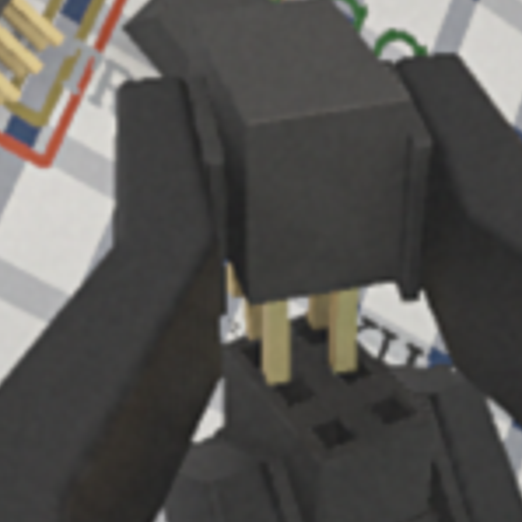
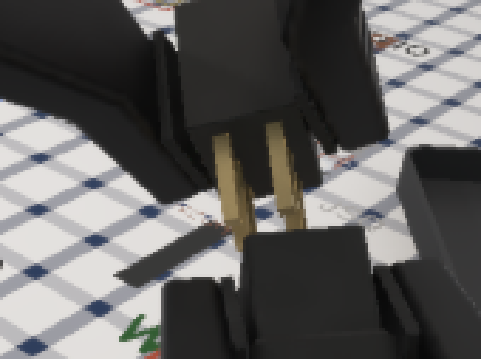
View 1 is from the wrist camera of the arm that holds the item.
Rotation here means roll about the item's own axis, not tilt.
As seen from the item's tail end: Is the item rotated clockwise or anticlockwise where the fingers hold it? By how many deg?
anticlockwise, 7.7 degrees

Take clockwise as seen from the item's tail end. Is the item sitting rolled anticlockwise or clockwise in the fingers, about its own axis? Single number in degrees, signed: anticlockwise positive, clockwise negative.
7.7

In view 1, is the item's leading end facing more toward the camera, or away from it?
away

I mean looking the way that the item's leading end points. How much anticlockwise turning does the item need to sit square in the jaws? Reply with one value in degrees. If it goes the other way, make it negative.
-7.7

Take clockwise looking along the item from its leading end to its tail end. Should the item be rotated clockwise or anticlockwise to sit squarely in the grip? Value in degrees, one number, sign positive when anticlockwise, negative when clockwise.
7.7
